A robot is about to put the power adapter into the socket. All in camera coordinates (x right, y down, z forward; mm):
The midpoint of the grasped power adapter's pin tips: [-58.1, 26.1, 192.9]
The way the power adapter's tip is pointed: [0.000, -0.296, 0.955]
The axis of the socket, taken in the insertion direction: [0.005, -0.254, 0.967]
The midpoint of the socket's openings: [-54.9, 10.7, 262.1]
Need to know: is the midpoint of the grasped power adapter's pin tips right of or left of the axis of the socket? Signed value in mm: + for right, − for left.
-2.9
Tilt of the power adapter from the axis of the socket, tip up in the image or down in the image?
Up
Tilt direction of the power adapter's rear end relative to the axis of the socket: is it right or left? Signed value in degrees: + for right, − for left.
0.3
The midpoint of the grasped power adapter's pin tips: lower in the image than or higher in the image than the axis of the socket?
Higher
